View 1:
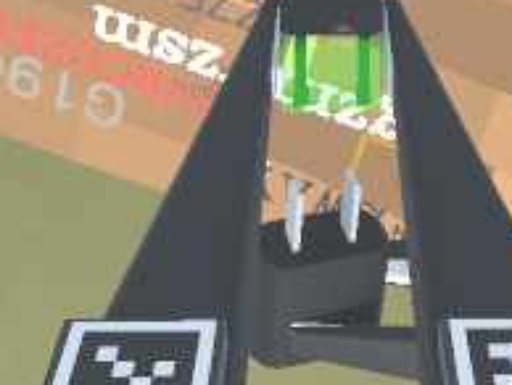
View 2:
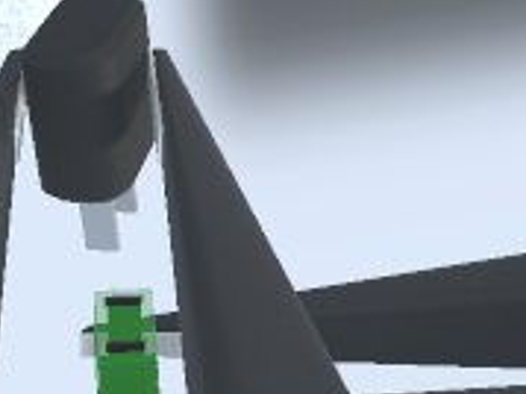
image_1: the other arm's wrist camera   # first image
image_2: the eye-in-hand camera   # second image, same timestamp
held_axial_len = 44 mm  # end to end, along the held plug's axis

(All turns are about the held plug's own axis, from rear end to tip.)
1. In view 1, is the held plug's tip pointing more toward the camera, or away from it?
toward
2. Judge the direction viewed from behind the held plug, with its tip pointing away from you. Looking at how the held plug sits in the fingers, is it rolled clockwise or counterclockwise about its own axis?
clockwise
